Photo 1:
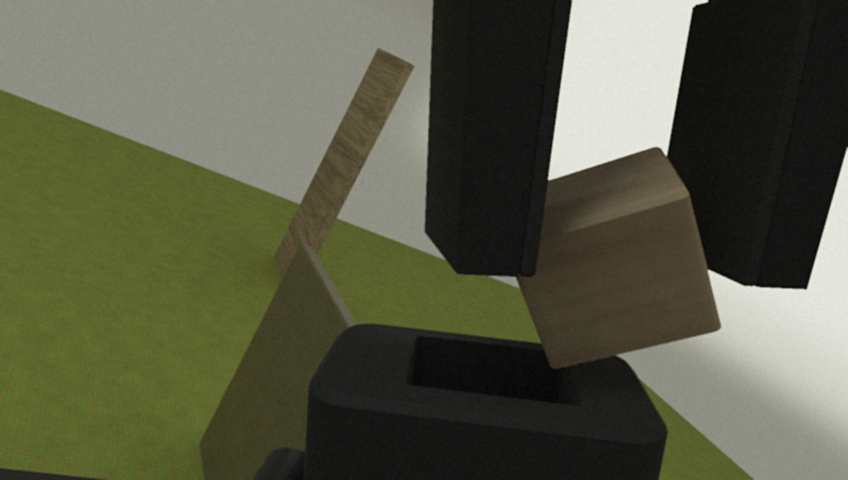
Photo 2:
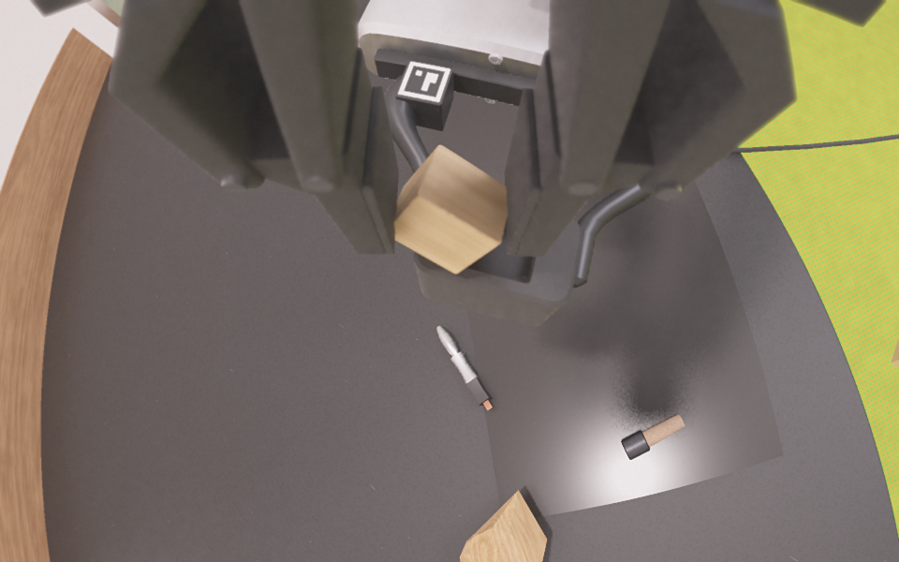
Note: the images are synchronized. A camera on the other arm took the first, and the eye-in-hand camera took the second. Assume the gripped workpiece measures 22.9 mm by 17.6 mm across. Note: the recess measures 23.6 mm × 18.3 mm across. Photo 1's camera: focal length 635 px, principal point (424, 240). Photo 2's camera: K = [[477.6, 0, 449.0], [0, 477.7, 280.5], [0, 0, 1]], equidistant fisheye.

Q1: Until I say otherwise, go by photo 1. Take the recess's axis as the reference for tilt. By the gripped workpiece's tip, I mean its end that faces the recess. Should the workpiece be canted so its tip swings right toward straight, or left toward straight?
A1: Left
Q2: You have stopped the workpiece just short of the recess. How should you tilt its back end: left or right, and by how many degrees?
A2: Right, 23.2°
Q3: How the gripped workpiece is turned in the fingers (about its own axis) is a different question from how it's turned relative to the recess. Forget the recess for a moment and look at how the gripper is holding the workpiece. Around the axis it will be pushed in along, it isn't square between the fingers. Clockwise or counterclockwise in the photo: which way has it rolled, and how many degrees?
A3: clockwise, 17.0 degrees
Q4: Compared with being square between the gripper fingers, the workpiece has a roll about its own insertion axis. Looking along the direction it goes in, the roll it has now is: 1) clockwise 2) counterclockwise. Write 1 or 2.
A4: 1
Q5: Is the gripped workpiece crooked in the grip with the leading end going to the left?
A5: No
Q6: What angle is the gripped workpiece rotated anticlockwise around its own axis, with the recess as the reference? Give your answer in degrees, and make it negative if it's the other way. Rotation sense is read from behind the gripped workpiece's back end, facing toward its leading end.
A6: -4.6
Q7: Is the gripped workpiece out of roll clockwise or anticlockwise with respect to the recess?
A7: Clockwise
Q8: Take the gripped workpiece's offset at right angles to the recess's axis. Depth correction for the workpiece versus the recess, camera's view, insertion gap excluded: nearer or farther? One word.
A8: nearer
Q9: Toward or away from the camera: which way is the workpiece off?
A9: Away from the camera
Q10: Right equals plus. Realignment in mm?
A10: -17.6 mm
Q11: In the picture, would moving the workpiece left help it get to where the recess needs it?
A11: Yes
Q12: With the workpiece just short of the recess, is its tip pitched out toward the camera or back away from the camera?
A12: Back away from the camera
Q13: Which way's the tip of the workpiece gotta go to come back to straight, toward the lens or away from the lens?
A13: Toward
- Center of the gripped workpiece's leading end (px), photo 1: (624, 315)
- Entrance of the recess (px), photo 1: (491, 367)
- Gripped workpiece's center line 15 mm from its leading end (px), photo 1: (596, 228)
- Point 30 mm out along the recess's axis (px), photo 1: (517, 160)
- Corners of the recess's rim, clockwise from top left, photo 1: (416, 335), (564, 352), (583, 406), (403, 384)
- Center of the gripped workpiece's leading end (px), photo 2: (430, 228)
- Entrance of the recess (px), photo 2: (496, 244)
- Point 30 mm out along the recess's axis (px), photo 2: (509, 200)
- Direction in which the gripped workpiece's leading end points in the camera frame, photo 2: [-0.49, 0.33, 0.81]
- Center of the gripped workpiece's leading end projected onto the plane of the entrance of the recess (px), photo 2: (431, 240)
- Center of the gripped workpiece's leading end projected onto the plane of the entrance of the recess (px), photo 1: (614, 372)
